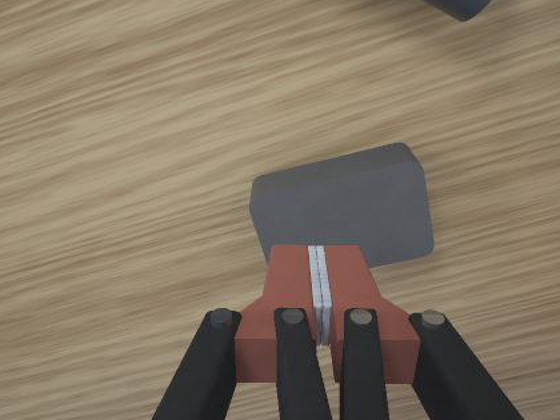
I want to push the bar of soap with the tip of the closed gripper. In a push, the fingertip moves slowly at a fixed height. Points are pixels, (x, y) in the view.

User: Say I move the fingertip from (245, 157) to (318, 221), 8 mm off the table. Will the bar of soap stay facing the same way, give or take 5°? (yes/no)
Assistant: no
